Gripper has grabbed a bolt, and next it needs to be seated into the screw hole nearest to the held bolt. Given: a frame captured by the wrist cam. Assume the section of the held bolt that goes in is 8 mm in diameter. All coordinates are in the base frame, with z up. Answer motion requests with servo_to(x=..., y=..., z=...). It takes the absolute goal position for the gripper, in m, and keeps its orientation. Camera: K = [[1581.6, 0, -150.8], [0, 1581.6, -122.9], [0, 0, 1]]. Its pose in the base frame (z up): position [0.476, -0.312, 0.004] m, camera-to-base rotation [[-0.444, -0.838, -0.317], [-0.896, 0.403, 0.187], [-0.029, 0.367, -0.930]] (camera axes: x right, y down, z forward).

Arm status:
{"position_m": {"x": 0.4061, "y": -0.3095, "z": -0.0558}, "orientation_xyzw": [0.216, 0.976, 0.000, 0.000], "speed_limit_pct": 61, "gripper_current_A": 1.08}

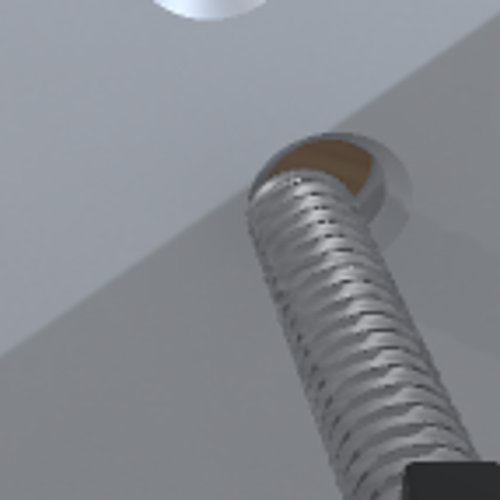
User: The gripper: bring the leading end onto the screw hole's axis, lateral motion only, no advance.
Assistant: servo_to(x=0.4058, y=-0.3117, z=-0.0558)
